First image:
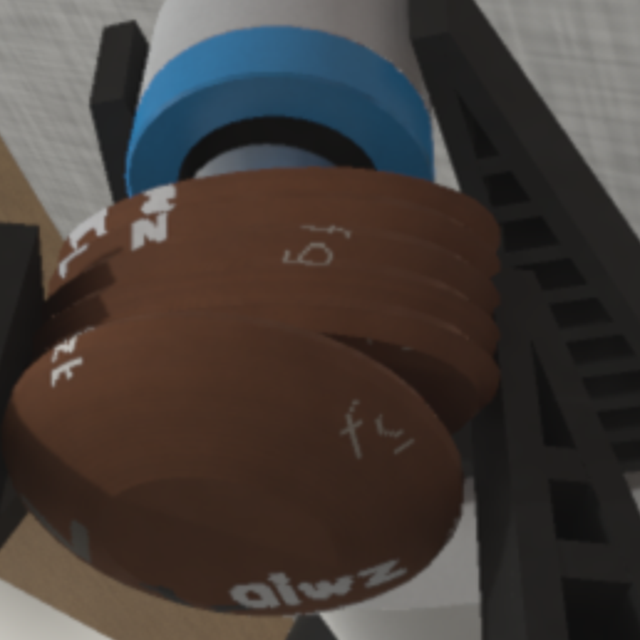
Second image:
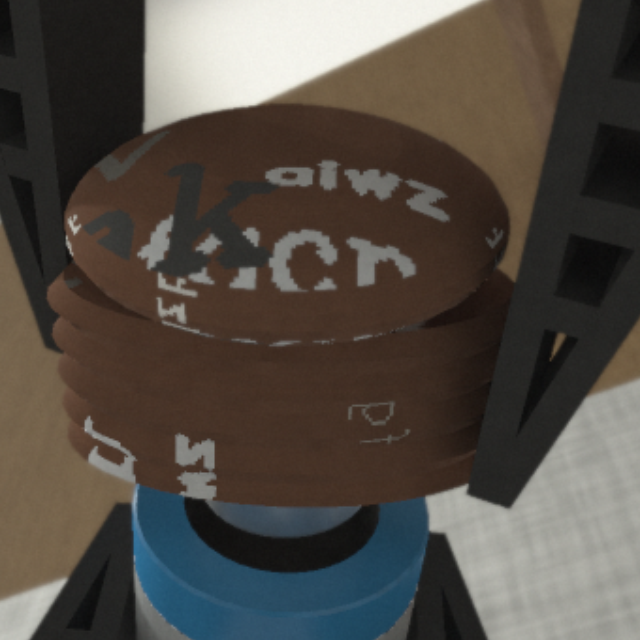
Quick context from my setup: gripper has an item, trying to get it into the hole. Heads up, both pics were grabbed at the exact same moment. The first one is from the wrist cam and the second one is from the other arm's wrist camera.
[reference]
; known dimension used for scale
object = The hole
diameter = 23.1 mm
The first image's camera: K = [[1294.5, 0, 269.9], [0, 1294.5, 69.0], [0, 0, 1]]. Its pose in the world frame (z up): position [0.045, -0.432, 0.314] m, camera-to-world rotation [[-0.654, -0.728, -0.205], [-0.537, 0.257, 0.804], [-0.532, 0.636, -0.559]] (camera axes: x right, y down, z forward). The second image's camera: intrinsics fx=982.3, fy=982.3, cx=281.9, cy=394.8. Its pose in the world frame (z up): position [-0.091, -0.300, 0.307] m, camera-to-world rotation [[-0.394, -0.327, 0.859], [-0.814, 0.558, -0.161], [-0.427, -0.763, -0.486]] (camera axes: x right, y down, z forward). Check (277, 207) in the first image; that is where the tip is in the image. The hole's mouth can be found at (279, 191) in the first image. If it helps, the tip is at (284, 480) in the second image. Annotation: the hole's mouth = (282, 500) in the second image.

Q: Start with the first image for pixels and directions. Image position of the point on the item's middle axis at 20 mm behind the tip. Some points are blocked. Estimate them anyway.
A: (251, 353)
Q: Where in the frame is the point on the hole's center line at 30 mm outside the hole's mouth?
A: (260, 418)
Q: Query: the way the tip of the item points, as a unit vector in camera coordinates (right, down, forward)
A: [0.13, -0.64, 0.76]
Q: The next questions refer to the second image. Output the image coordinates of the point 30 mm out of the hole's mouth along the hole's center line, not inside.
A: (302, 278)
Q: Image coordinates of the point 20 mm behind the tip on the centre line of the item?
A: (286, 333)
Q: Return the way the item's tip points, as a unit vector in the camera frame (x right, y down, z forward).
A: [-0.01, 0.82, 0.57]
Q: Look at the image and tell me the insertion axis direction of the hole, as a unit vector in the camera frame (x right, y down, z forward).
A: [-0.07, 0.80, 0.60]
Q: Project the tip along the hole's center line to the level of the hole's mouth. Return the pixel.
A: (283, 498)
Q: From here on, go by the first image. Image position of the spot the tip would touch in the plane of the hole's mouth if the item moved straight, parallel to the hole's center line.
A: (279, 189)
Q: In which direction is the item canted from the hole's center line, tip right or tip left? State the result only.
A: Right
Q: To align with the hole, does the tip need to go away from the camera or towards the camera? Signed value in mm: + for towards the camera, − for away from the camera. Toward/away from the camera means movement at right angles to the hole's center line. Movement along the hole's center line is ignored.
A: -0.3
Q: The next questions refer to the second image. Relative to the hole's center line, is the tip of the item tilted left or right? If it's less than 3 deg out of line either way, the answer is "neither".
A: Right
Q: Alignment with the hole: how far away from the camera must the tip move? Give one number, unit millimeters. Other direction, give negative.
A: -0.3
